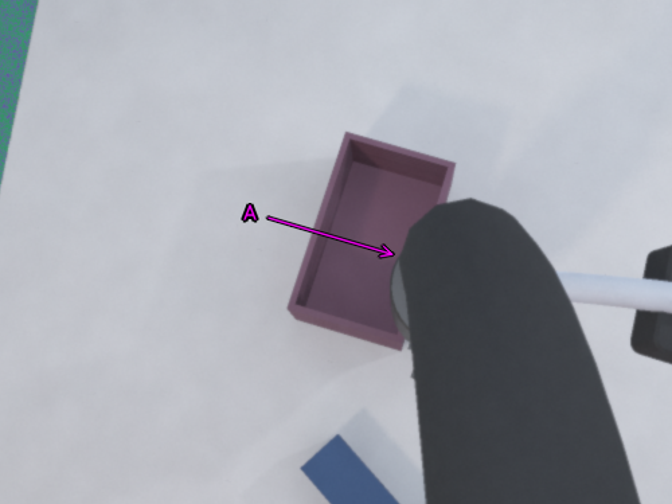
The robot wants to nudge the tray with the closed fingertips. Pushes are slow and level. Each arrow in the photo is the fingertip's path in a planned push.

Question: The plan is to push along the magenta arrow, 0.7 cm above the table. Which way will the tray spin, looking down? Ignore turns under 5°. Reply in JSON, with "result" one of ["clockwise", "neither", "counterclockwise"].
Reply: {"result": "neither"}
